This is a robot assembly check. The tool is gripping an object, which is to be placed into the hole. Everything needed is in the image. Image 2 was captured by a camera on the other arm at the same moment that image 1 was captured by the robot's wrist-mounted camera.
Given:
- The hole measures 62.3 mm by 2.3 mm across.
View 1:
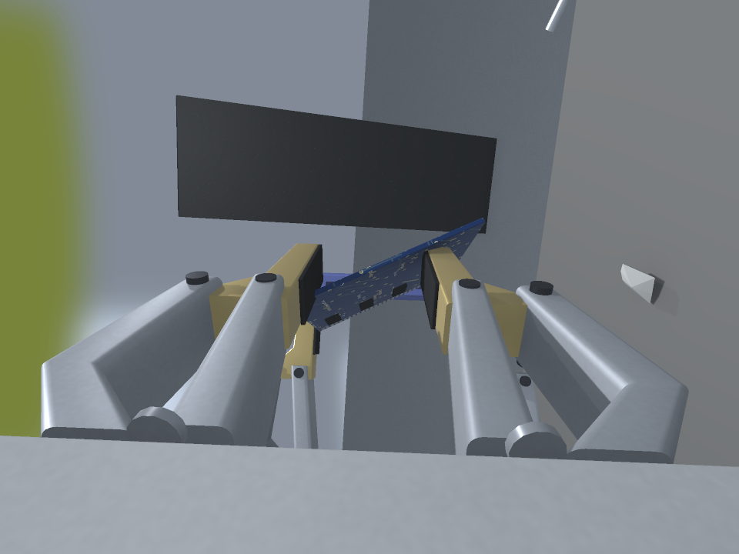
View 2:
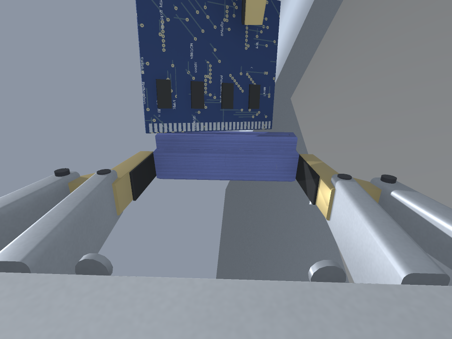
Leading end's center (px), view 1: (385, 300)
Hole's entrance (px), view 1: (396, 285)
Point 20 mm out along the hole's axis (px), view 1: (398, 283)
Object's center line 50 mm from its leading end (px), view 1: (388, 267)
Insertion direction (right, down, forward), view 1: [0.03, 0.08, 1.00]
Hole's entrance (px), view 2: (226, 133)
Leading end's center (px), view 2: (215, 130)
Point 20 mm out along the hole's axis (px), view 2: (226, 91)
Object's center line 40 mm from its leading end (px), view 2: (216, 34)
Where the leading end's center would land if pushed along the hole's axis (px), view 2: (215, 137)
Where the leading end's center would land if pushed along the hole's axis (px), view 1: (385, 300)
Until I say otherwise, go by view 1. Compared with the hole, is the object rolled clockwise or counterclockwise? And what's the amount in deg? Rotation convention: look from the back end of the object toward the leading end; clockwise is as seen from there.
Counterclockwise, 26.1°
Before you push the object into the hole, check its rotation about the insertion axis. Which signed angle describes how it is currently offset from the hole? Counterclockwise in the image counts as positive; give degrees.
+26.1°
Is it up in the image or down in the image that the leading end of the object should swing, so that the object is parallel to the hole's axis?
Up
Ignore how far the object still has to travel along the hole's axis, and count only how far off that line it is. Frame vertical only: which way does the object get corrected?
Toward the top
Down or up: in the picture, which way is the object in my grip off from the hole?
down
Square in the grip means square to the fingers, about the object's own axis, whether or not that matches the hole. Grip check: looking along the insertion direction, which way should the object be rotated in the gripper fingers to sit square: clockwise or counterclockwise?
Clockwise
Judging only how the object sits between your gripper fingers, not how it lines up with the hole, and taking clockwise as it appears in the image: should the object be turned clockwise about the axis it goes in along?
Yes
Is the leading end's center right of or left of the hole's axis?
Left
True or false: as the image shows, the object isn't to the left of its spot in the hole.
False
